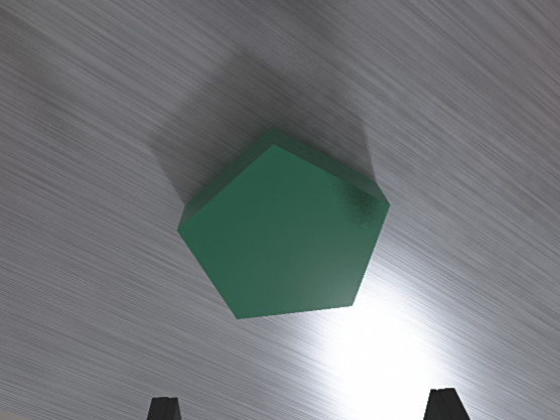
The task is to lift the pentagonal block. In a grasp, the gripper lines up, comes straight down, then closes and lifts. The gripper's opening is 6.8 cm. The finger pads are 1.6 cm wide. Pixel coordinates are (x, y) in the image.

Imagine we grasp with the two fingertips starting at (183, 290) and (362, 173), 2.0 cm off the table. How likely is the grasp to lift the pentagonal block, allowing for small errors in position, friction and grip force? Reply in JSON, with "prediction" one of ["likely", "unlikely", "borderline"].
{"prediction": "unlikely"}
